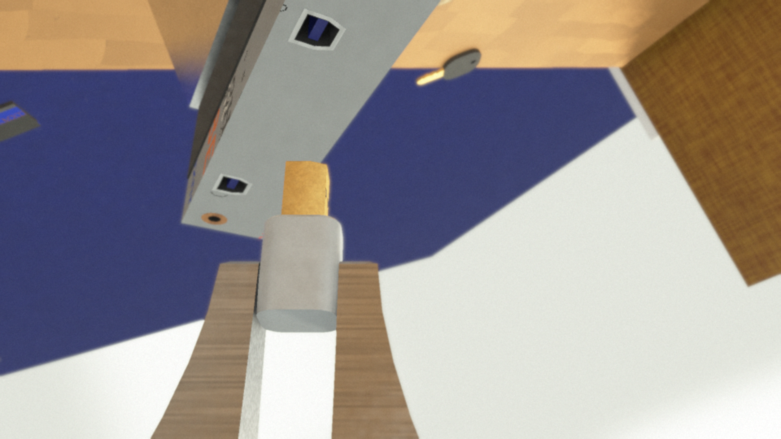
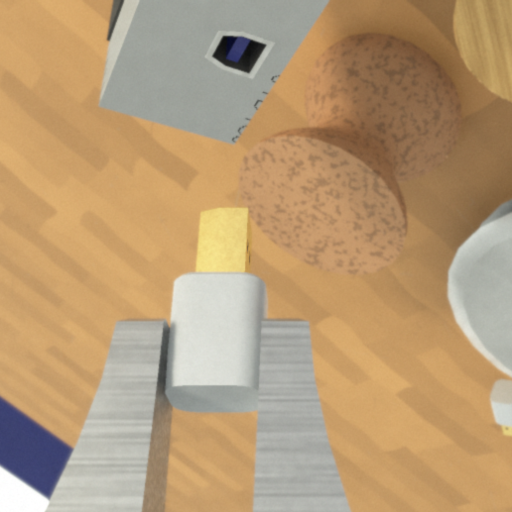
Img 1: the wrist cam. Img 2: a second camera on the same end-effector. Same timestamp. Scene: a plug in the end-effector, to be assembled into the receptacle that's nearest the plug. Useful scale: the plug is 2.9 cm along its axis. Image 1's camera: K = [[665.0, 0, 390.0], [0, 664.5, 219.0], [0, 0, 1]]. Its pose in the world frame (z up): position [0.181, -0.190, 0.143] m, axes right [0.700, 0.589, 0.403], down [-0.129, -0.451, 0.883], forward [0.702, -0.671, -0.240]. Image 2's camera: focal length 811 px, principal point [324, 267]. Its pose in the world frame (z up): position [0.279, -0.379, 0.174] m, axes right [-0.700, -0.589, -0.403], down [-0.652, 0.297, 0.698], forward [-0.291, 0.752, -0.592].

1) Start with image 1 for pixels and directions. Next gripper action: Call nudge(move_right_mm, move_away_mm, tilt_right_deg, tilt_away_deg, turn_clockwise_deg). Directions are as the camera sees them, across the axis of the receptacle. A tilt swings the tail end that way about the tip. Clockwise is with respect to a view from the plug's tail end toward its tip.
nudge(0.0, 0.0, 0, 0, 26)
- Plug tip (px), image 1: [308, 171]
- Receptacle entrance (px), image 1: [317, 32]
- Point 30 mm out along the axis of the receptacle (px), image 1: [309, 152]
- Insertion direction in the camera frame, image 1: [0.00, -0.89, 0.47]
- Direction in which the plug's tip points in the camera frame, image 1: [0.00, -0.89, 0.47]
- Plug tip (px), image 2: [226, 220]
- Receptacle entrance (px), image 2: [237, 52]
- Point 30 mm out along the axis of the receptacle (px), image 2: [228, 197]
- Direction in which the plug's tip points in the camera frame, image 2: [0.00, -0.89, 0.47]
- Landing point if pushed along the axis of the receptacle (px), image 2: [237, 52]
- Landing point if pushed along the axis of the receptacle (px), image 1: [318, 32]
